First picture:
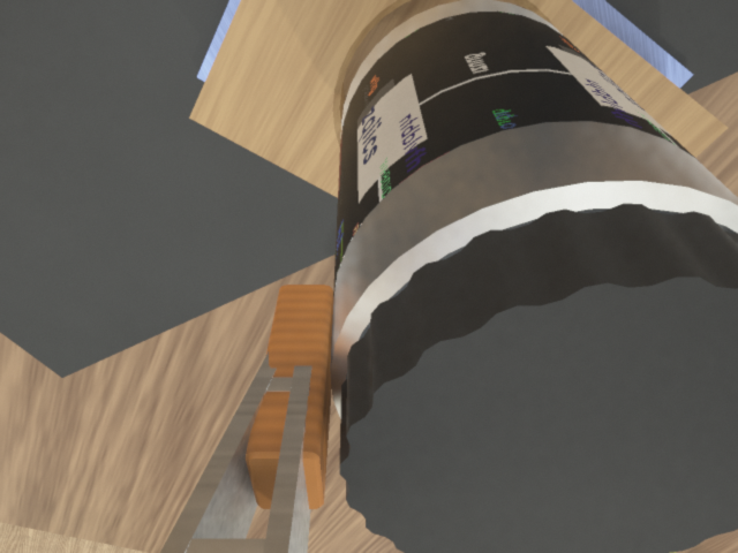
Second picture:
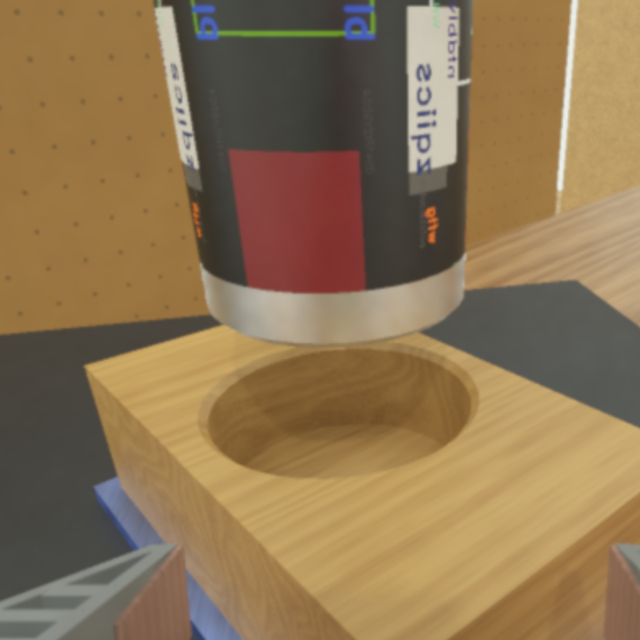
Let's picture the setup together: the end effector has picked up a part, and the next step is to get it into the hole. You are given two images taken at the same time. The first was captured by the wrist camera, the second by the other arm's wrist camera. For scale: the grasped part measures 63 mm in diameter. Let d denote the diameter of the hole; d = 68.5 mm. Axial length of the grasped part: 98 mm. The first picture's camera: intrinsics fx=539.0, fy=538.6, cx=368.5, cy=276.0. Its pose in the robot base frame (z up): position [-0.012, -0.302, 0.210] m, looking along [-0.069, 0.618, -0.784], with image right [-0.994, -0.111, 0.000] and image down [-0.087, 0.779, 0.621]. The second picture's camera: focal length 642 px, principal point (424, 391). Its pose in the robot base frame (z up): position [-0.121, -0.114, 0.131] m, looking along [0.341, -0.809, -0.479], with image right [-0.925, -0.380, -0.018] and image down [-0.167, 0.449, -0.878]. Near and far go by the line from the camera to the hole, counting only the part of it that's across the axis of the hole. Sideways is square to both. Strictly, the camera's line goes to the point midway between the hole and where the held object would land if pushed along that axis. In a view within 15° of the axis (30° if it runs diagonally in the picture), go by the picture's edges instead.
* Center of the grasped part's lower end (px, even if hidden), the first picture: (461, 129)
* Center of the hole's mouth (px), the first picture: (451, 114)
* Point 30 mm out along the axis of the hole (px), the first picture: (465, 158)
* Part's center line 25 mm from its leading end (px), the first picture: (478, 175)
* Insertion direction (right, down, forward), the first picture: [0.00, -0.62, 0.78]
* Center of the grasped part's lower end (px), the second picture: (338, 297)
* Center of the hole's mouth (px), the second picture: (341, 396)
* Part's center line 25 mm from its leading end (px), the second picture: (331, 196)
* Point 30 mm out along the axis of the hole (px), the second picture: (331, 287)
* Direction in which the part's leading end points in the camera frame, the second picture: [0.00, 0.87, 0.49]
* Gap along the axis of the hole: 25.3 mm
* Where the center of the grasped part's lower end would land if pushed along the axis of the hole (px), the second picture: (346, 385)
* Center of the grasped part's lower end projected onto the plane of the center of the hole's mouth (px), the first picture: (450, 95)
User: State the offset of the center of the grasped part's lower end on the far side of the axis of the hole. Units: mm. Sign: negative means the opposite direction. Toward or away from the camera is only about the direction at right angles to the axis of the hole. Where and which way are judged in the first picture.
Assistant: -5.8
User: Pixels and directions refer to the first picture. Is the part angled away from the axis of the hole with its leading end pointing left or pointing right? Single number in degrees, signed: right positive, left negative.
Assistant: -1
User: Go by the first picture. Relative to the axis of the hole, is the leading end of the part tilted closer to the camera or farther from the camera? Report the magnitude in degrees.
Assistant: 1° closer
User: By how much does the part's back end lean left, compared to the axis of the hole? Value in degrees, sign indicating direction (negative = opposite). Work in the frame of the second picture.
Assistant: -1
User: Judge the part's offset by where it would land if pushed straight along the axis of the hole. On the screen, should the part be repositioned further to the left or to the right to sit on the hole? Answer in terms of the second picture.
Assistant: It should be repositioned further to the left.
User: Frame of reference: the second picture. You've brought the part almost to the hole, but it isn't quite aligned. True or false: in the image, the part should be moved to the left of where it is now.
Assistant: True
